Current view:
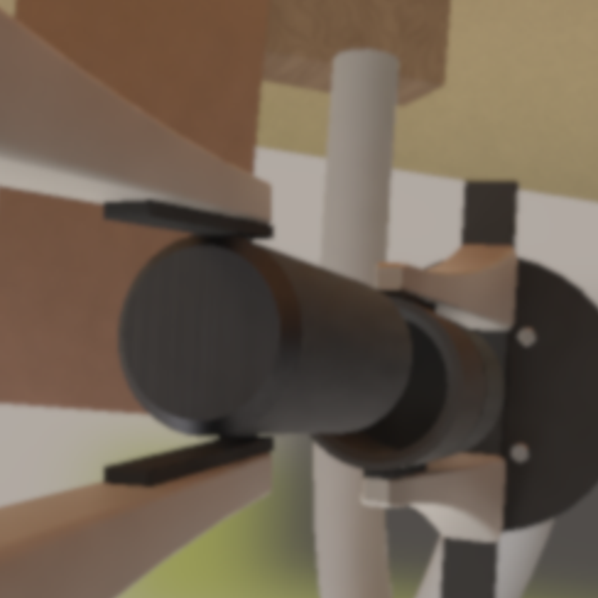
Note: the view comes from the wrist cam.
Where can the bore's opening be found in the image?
[375, 383]

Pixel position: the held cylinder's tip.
[341, 355]

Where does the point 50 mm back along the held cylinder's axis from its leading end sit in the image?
[201, 333]

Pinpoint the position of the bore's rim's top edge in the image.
[374, 312]

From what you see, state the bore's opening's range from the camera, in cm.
19.8 cm

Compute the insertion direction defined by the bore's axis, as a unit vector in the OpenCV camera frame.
[0.36, 0.07, 0.93]

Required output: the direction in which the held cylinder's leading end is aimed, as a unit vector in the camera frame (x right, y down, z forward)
[0.41, 0.08, 0.91]

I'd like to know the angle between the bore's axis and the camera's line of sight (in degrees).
15°

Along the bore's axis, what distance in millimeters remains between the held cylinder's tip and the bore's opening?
Hard to tell from nearly end-on: probably 12 to 33 mm. A look from the side would help.

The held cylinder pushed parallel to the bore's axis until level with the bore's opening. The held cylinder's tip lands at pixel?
[384, 362]

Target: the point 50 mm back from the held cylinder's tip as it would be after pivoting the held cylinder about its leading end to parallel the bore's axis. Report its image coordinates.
[220, 336]

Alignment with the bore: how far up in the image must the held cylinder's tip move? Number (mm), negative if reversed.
-3.8

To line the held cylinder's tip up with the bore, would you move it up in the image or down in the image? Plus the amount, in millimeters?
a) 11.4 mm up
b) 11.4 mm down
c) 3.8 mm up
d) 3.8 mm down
d

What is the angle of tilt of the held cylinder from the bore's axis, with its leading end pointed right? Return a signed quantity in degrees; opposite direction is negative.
3

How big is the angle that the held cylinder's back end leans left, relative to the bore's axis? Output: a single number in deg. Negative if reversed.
3
